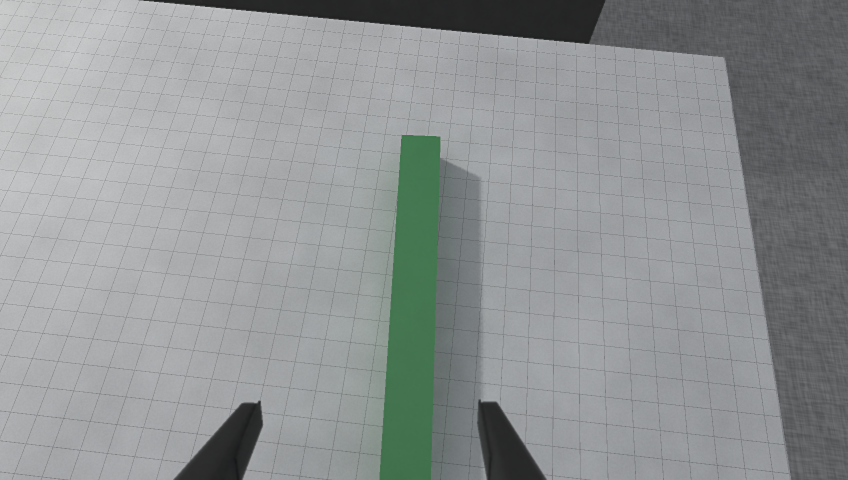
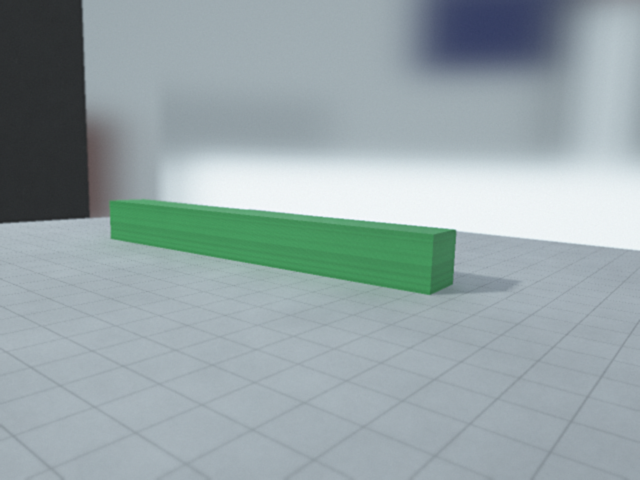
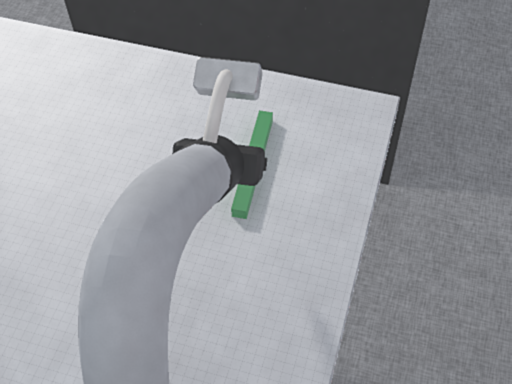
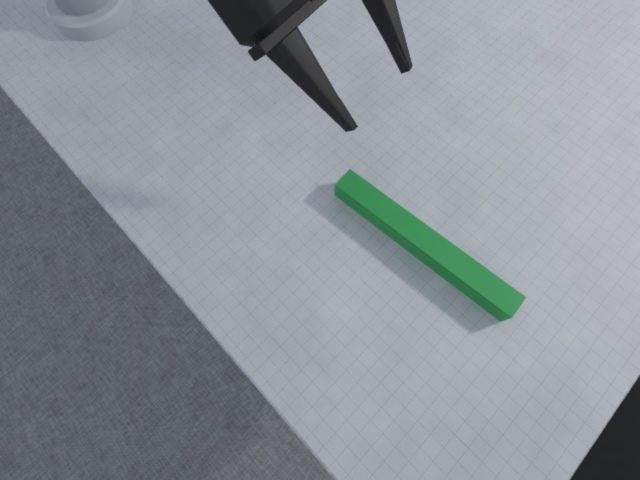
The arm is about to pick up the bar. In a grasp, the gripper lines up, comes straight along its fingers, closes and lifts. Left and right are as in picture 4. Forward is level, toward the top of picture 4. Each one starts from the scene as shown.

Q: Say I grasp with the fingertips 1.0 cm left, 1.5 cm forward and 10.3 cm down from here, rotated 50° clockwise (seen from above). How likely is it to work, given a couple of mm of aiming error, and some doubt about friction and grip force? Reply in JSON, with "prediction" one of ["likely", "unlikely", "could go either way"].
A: {"prediction": "unlikely"}

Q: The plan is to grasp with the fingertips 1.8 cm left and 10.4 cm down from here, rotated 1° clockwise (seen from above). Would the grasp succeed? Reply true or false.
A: true

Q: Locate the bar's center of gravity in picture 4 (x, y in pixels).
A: [421, 241]

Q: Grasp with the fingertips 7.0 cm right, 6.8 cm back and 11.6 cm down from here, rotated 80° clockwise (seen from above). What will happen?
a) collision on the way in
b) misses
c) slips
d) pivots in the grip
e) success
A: a

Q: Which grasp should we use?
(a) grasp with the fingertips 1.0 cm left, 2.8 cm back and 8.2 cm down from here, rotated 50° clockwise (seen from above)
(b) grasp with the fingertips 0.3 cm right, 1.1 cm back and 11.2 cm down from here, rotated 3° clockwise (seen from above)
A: (b)

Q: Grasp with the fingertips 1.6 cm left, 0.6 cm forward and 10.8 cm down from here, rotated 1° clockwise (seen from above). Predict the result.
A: It's held firmly, and lifts cleanly.

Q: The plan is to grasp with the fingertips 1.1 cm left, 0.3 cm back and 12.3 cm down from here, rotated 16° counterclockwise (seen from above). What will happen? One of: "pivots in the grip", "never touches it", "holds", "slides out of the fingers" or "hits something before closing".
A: hits something before closing
